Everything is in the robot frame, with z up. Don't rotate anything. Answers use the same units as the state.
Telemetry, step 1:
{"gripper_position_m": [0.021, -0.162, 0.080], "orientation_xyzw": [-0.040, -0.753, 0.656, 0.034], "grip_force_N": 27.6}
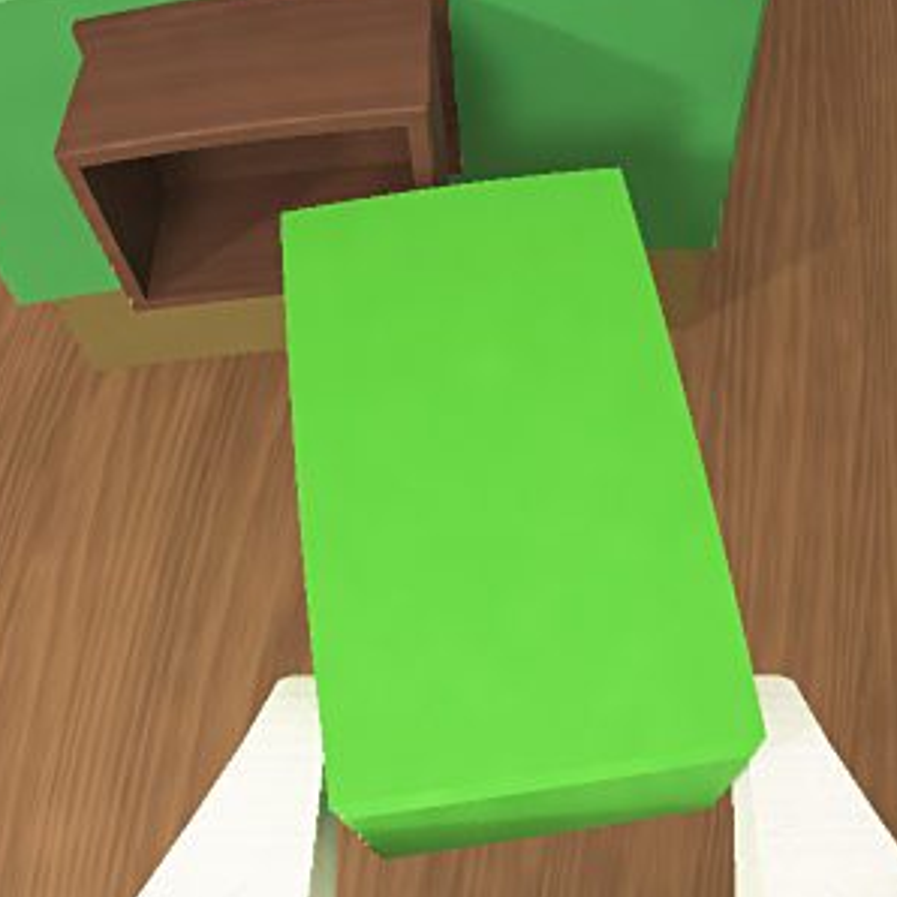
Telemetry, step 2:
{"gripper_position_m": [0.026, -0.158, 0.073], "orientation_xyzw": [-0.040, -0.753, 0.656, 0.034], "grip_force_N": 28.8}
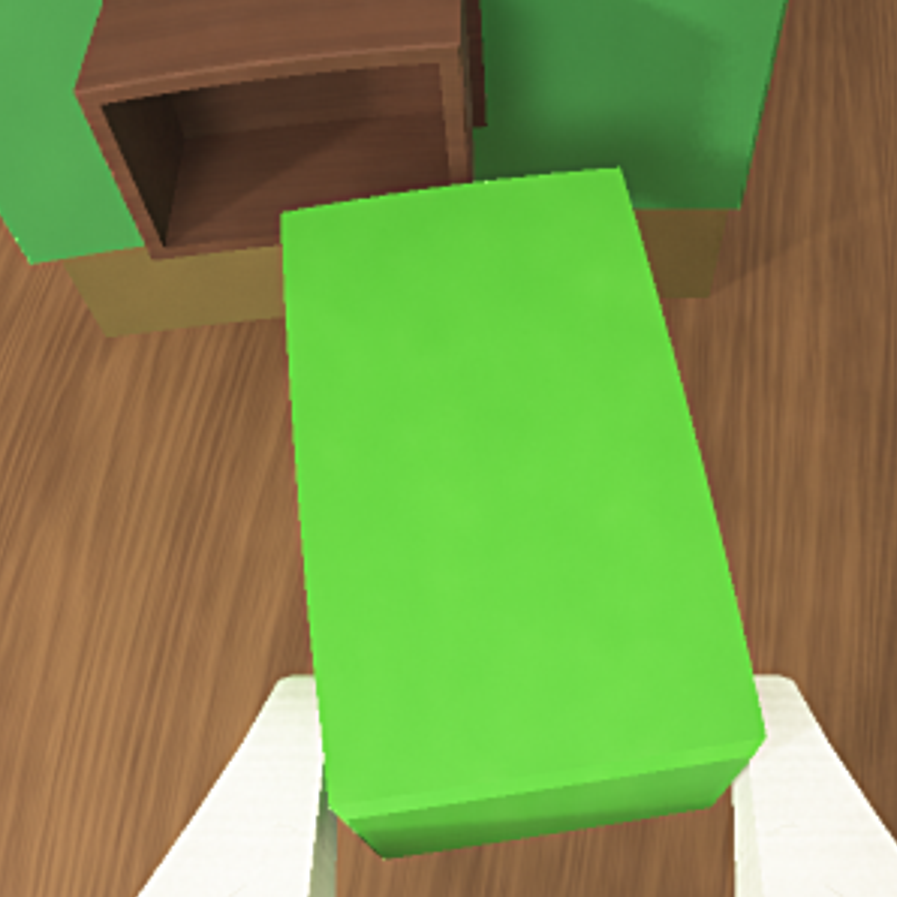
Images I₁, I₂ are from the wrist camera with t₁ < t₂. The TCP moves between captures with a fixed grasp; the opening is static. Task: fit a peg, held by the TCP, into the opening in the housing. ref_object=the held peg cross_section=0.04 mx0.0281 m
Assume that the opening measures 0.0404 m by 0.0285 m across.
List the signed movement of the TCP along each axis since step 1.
[0.005, 0.004, -0.007]
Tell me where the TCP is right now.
[0.026, -0.158, 0.073]
